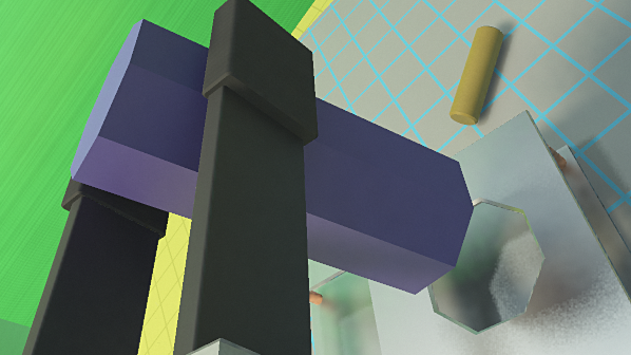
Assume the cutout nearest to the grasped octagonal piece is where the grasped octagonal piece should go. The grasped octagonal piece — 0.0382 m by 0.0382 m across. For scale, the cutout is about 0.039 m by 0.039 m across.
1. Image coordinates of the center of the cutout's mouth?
x=477, y=261

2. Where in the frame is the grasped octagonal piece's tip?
x=420, y=220

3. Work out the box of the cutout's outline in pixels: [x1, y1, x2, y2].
[425, 201, 538, 327]

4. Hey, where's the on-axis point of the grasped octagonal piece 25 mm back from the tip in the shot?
x=350, y=192

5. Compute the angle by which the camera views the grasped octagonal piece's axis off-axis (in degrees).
52

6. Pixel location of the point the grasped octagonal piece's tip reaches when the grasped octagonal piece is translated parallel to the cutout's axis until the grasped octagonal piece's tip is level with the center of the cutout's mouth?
x=487, y=260

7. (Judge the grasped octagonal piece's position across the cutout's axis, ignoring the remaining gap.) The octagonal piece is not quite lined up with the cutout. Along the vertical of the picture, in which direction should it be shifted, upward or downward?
Downward

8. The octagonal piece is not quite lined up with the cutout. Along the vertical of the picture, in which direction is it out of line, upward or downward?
Upward

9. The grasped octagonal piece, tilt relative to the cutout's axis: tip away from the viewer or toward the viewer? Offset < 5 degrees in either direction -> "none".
toward

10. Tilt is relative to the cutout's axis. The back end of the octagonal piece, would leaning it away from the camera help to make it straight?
No

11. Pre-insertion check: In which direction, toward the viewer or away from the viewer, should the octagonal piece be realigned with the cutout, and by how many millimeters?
Away from the viewer, 3 mm

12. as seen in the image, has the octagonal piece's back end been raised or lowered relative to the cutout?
it's been lowered.

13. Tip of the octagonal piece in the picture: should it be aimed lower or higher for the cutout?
lower
